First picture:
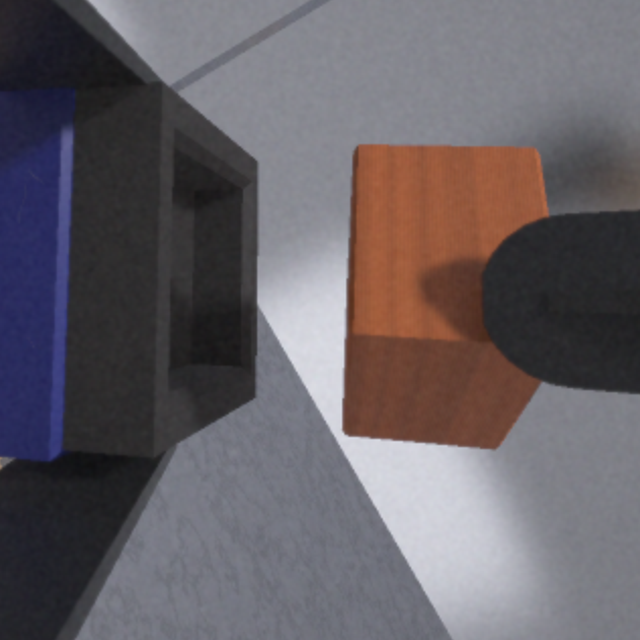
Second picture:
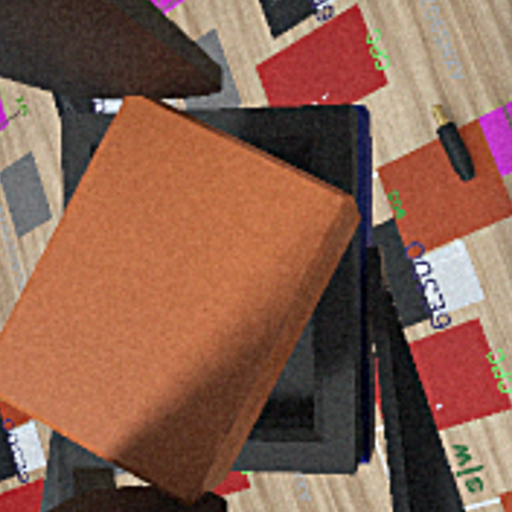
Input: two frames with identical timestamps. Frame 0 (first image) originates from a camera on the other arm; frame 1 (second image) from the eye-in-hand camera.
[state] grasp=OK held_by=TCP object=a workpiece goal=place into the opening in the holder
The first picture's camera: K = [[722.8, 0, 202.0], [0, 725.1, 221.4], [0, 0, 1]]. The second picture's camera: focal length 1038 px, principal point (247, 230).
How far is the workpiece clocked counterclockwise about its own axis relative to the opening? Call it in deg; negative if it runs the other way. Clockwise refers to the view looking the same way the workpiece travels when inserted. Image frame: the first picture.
-28
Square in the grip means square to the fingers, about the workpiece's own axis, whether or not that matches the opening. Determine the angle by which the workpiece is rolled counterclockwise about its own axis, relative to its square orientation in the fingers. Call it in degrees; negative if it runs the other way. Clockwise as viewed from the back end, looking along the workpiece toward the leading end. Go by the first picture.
-28
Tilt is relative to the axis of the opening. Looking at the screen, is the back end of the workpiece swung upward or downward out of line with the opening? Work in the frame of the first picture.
downward
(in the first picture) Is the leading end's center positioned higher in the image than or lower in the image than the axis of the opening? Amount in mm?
lower, 5.0 mm
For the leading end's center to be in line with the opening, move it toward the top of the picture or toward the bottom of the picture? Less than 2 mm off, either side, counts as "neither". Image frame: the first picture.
up
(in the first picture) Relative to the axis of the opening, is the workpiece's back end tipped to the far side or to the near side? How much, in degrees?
far side, 6°
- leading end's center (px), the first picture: (346, 300)
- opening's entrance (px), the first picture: (219, 272)
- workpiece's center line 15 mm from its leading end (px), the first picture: (432, 305)
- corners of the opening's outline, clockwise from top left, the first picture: (177, 141), (251, 189), (249, 366), (172, 396)
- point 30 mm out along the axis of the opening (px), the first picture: (378, 274)
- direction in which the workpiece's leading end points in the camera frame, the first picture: [-0.98, -0.04, 0.19]
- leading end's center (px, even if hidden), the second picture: (200, 298)
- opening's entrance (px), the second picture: (204, 289)
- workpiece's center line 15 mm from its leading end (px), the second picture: (181, 295)
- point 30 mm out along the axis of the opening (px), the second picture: (162, 301)
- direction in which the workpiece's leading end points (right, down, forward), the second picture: [0.15, 0.10, 0.98]
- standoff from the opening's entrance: 24.4 mm
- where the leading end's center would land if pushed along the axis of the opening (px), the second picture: (230, 289)
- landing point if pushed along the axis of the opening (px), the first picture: (218, 298)
